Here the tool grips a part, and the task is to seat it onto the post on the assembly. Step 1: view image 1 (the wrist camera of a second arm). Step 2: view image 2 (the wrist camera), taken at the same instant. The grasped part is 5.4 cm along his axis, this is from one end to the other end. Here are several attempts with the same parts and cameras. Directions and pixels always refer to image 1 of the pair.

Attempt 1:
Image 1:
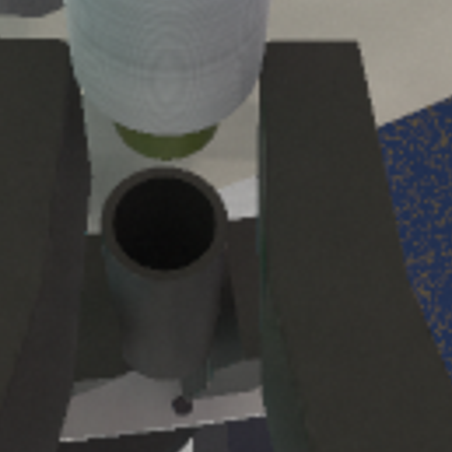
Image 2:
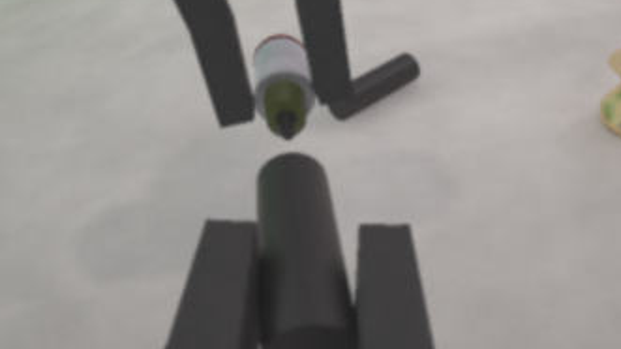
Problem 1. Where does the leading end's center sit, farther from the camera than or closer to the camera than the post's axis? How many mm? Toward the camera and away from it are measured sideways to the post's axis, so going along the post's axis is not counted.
0.1 mm closer

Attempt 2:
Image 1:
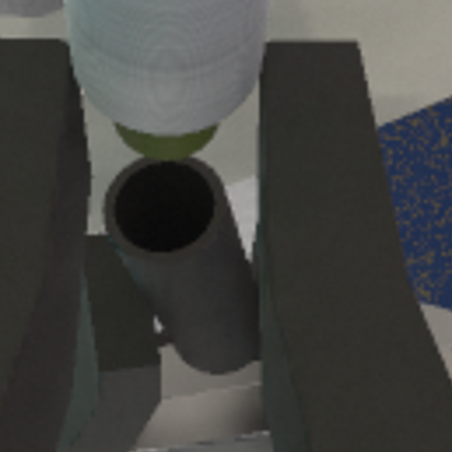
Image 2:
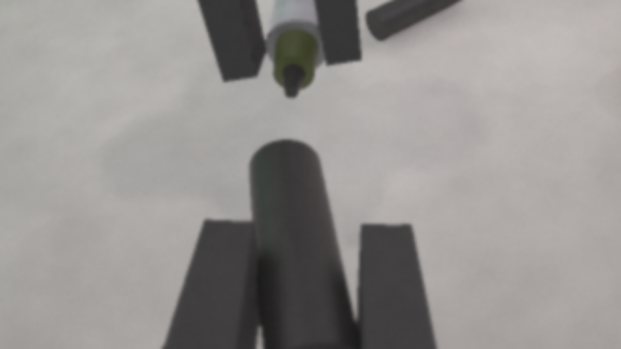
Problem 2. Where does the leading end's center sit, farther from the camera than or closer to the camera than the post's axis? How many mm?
2.7 mm farther

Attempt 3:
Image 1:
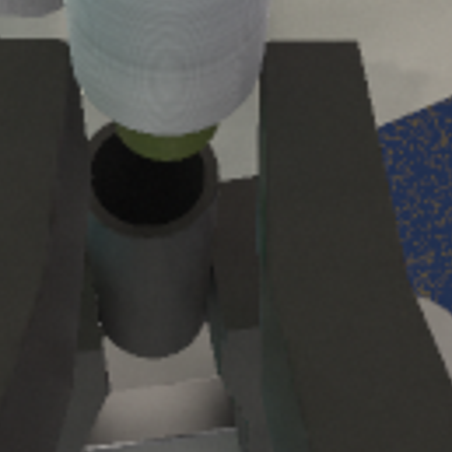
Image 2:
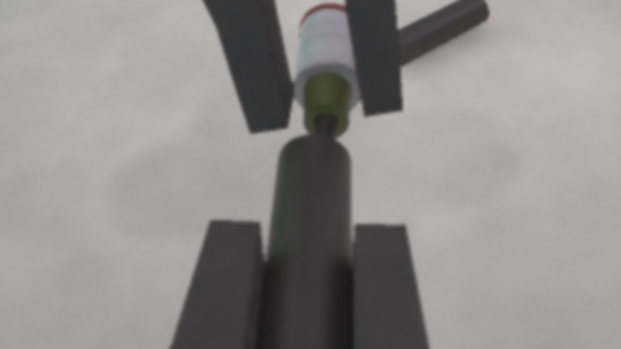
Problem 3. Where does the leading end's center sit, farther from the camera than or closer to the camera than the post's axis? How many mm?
0.8 mm closer

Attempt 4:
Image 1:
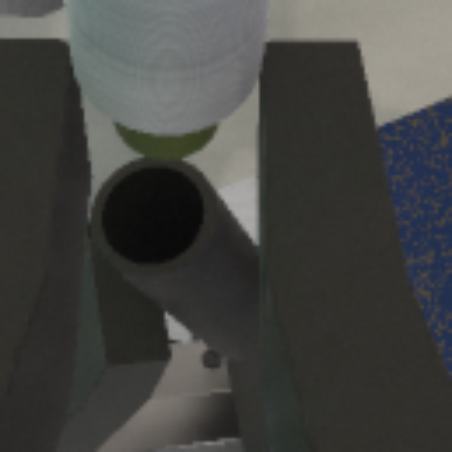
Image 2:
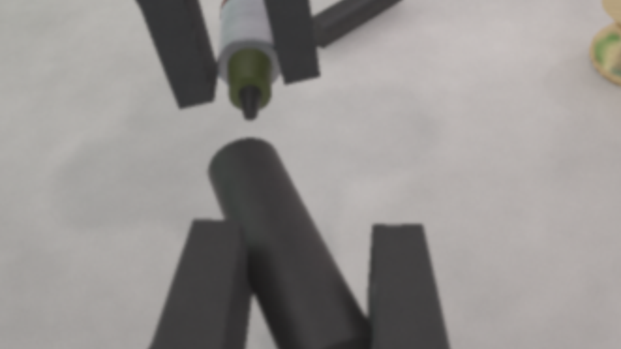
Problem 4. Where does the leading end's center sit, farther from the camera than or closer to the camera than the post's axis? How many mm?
0.8 mm closer
